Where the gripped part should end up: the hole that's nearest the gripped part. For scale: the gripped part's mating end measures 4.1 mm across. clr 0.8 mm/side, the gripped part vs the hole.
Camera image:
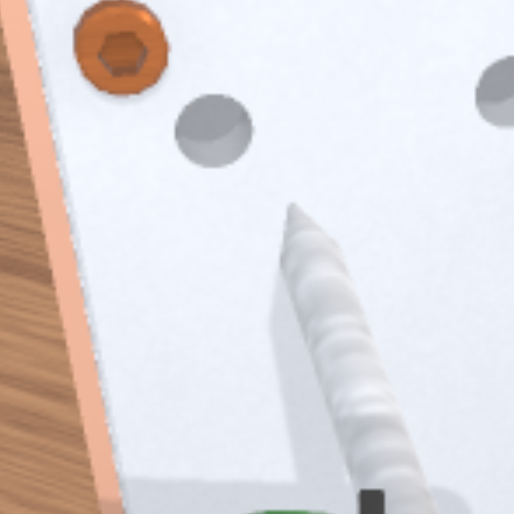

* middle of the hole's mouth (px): (214, 131)
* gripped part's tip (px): (292, 207)
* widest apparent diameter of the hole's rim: 78 px
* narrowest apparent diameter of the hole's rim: 73 px
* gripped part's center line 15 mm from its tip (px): (339, 342)
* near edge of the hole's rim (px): (200, 96)
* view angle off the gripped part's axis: 35°
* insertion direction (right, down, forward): [-0.27, -0.64, 0.72]
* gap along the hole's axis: 12.6 mm
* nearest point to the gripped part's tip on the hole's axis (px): (244, 213)
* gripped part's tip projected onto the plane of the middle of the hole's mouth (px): (258, 126)
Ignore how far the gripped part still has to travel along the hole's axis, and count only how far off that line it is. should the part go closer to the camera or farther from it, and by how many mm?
closer to the camera, 0.8 mm
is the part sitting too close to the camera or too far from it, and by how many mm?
too far from the camera, 0.8 mm
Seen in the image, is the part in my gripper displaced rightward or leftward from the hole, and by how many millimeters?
Rightward, 3.2 mm
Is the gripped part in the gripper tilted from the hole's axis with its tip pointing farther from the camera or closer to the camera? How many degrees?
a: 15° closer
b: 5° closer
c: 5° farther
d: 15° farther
b
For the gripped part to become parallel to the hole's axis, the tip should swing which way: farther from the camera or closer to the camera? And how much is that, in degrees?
5° farther
